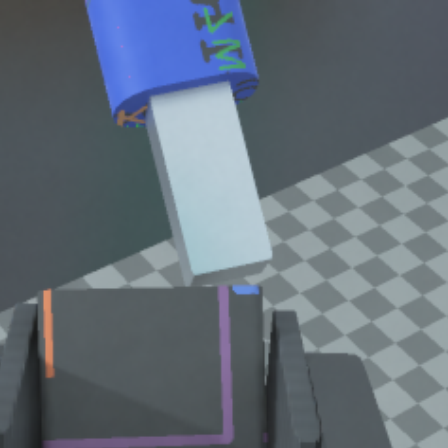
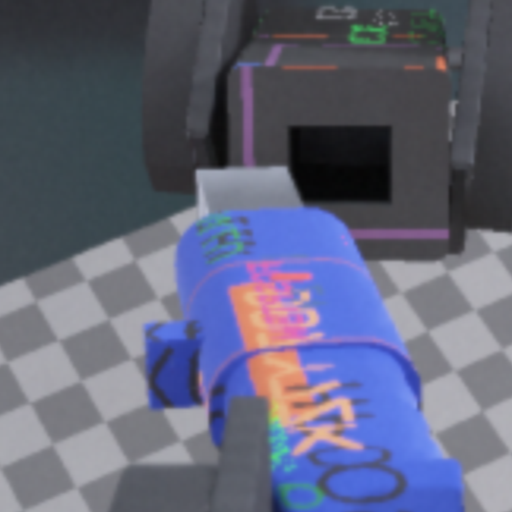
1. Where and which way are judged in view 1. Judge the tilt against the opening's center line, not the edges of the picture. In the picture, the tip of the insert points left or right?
right
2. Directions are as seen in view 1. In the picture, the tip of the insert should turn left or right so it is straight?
left
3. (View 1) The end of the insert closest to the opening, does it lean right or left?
It leans right.
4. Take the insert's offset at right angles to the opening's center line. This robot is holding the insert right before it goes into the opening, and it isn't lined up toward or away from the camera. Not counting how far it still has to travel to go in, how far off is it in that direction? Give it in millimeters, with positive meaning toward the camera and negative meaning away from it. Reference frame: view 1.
-3 mm
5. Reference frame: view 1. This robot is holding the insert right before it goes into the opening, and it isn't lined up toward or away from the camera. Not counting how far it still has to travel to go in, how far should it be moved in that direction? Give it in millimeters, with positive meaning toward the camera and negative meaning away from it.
+3 mm
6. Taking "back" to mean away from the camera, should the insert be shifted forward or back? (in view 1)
forward
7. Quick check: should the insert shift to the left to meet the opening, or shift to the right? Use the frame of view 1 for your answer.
It should shift to the left.
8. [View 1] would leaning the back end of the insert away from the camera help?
no
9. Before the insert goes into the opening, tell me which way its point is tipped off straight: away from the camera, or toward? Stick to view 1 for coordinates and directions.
Toward
